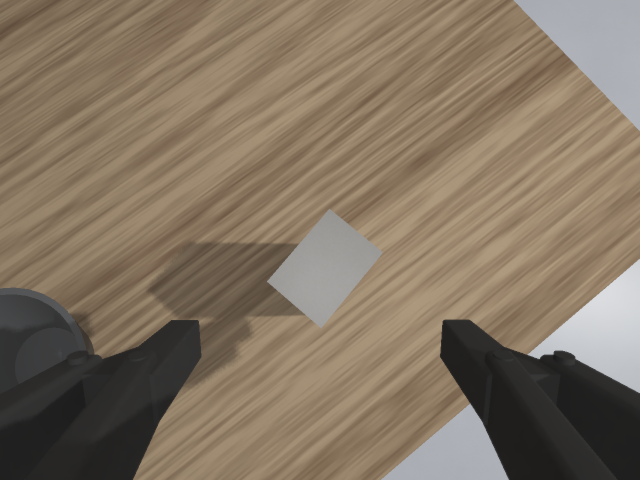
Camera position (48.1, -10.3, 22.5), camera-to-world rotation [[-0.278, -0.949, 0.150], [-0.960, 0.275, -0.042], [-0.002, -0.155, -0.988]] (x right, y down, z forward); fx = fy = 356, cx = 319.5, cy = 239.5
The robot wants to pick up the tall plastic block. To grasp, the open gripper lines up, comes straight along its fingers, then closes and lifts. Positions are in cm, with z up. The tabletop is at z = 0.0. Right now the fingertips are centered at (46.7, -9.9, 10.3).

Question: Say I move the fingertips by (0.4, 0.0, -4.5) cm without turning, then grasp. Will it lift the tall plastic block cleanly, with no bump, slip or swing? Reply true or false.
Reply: false
